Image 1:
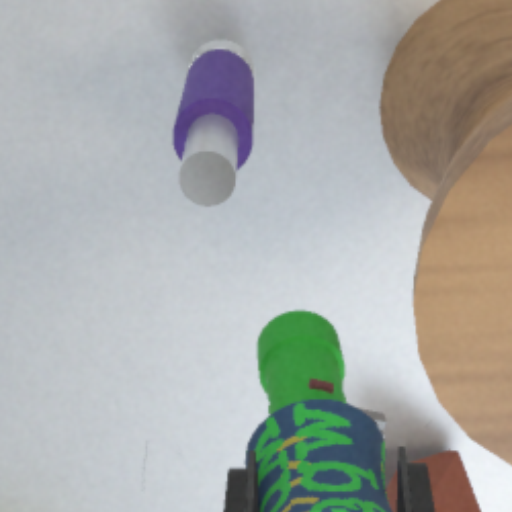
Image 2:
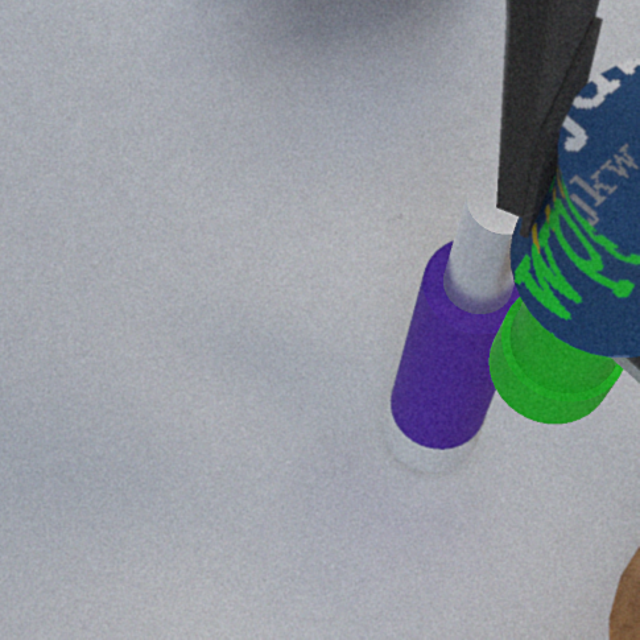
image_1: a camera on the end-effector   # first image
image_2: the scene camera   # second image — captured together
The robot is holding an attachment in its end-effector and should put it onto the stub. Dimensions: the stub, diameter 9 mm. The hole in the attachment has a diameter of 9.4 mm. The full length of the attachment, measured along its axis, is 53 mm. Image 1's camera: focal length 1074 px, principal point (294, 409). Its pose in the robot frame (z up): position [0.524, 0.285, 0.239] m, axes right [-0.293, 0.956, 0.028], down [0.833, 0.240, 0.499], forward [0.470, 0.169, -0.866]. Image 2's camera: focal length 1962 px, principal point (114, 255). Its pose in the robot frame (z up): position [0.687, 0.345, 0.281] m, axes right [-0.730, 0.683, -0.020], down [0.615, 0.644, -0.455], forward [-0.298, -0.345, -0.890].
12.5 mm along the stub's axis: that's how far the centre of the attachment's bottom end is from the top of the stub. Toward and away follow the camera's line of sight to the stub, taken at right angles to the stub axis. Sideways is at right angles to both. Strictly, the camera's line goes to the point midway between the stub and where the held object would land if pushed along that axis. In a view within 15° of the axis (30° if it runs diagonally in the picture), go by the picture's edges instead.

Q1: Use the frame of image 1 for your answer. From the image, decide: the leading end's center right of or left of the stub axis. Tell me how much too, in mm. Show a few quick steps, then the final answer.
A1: Leading end at (298, 346), stub at (207, 179)
Gap along the axis ≈ 12.5 mm
Pushed straight on, it lands at (295, 313)
Its miss has a component of 90.5 px right
Scale that way ≈ 6.11 px/mm
Offset = 90.5 / 6.11 = 14.8 mm
Final answer: Right, 14.8 mm
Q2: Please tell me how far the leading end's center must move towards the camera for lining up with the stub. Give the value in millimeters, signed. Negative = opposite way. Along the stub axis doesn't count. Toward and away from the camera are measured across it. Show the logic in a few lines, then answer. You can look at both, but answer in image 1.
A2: Image 1: leading end at (298, 346), stub at (207, 179)
Image 2: leading end at (549, 366), stub at (504, 201)
Let g be the gap along the axis, d the offset away from image 1's camera, and s the offset to the right in image 1
s ≈ 14.8 mm
In image 1 it looks 23.5 mm out along the axis: 0.31 g + 0.94 d - 0.13 s = 23.5
In image 2 it looks -15.7 mm out along the axis: 0.5 g - 0.85 d - 0.17 s = -15.7
Solving: g = 12.6 mm, d = 22.9 mm
Final answer: 22.9
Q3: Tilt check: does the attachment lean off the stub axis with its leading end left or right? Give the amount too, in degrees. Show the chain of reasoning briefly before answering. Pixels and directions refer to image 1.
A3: Leading end at (298, 346)
30 mm back along its center line: (315, 457)
If it were straight, that would be at (304, 445)
The difference has a component of 11.5 px right
At about 7.36 px/mm, that's 11.5 / 7.36 = 1.6 mm
Its back end leans asin(1.6 / 30) = 3° that way, so its leading end points left
Final answer: Left, 3 degrees
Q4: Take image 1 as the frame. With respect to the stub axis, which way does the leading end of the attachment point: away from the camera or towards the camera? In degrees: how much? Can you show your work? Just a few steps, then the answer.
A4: If it were straight, the attachment would be seen about 27° from end-on
It's seen about 31° from end-on
Its back end leans 31 - 27 = 4° away from the camera, so its leading end points towards the camera
Final answer: Towards, 4 degrees
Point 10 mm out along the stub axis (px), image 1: (204, 199)
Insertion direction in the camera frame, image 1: [-0.03, -0.50, 0.87]
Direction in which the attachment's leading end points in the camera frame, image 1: [-0.08, -0.55, 0.83]
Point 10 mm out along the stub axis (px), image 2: (518, 159)
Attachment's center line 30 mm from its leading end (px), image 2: (611, 262)
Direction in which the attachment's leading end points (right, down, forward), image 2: [0.01, 0.38, 0.92]
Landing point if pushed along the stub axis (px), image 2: (530, 411)
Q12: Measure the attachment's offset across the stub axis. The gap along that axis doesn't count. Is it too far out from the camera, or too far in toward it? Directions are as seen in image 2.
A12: Too far in toward the camera, 24.9 mm.
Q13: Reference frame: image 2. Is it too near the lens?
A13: Yes
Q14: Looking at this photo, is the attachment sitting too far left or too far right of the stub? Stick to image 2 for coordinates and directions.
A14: It's sitting too far right.
